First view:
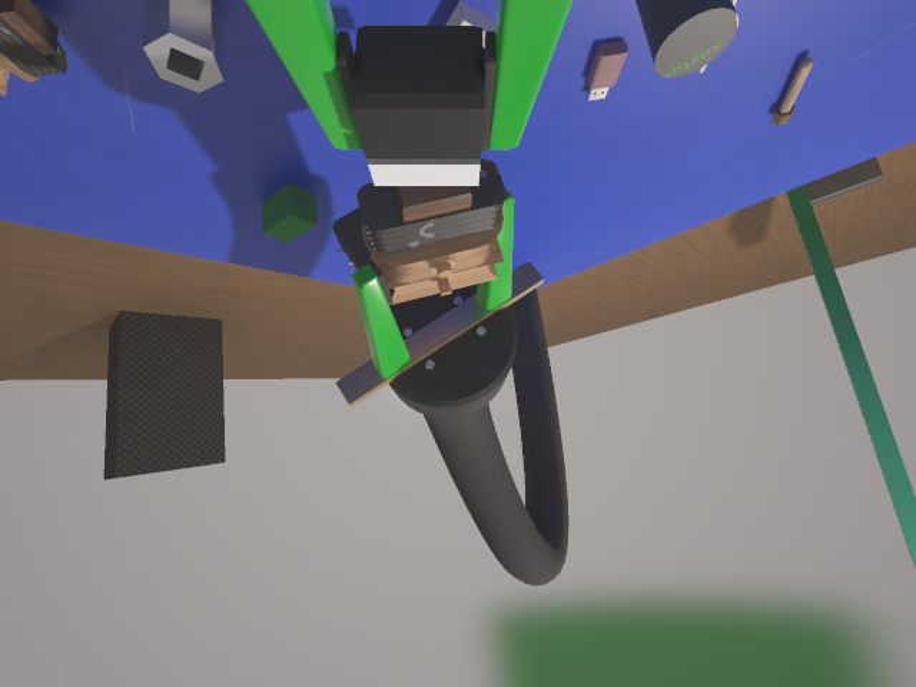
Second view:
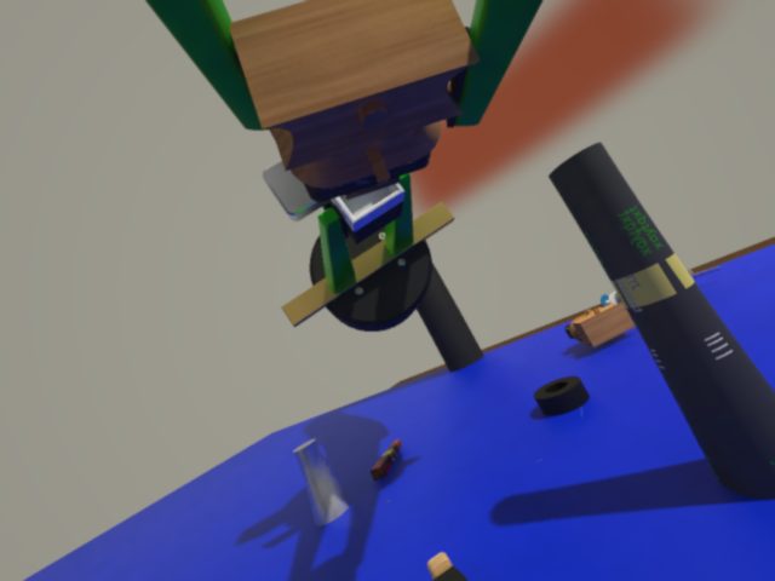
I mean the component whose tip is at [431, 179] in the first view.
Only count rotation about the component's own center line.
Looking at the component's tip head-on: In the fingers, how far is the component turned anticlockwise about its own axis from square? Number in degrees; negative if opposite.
-19

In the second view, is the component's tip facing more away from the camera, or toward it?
Away

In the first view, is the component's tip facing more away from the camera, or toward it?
Toward
